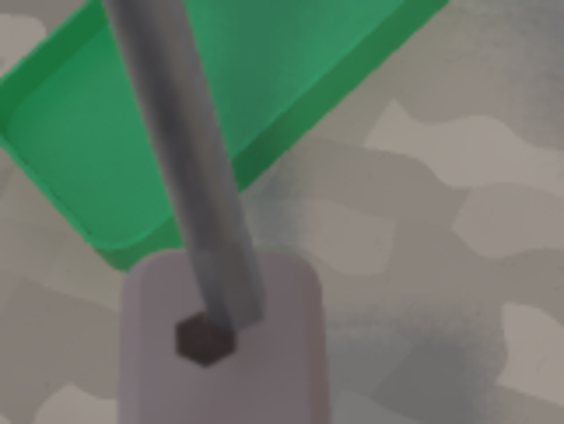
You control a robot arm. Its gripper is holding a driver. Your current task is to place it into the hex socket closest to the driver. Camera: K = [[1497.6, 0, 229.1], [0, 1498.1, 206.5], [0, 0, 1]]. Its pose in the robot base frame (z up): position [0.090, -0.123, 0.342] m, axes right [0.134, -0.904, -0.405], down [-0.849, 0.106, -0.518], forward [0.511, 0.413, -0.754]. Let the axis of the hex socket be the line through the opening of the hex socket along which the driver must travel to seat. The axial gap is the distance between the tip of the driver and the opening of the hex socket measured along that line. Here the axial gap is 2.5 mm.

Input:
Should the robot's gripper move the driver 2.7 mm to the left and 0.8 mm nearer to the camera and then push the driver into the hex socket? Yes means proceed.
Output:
No. Swing the driver's rear end 11 degrees to the right and 4 degrees nearer to the camera, pivoting on its tip. Roll it 8 degrees anticlockwise, as seen from its rear end. Then make that move, and guide it straight in.
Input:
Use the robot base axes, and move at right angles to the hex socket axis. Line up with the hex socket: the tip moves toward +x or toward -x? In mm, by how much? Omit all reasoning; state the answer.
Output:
-x, 1.2 mm
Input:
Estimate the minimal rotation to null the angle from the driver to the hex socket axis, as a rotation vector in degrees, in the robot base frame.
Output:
[11, -2, -2]
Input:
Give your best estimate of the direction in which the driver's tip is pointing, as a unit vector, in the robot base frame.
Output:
[-0.17, 0.19, -0.97]
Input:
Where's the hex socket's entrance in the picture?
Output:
[205, 338]
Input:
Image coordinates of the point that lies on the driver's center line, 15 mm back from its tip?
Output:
[198, 178]
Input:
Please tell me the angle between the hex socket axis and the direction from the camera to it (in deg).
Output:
34 degrees
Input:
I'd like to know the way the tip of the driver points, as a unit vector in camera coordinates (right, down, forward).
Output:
[0.20, 0.66, 0.72]
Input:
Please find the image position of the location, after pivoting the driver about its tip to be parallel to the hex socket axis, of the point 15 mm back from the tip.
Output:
[238, 186]
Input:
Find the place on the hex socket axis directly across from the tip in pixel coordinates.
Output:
[204, 320]
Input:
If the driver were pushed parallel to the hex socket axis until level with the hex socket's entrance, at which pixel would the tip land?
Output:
[239, 328]
